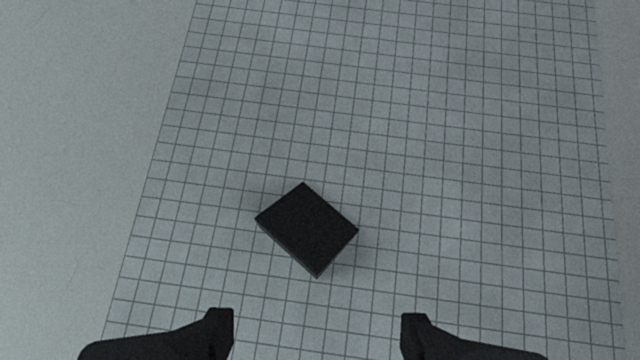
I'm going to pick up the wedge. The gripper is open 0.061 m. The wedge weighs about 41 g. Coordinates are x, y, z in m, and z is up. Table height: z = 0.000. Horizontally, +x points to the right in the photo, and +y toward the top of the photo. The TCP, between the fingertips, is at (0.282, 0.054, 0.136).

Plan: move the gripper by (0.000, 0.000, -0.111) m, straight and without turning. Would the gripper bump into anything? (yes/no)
no

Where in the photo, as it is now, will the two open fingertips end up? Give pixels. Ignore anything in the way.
(268, 322) and (366, 325)

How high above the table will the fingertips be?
0.026 m
